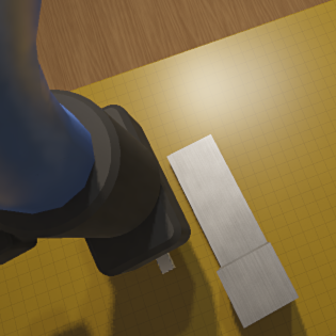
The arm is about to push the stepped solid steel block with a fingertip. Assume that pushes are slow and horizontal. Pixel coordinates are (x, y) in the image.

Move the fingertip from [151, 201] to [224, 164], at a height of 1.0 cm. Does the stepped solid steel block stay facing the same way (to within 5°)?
No.
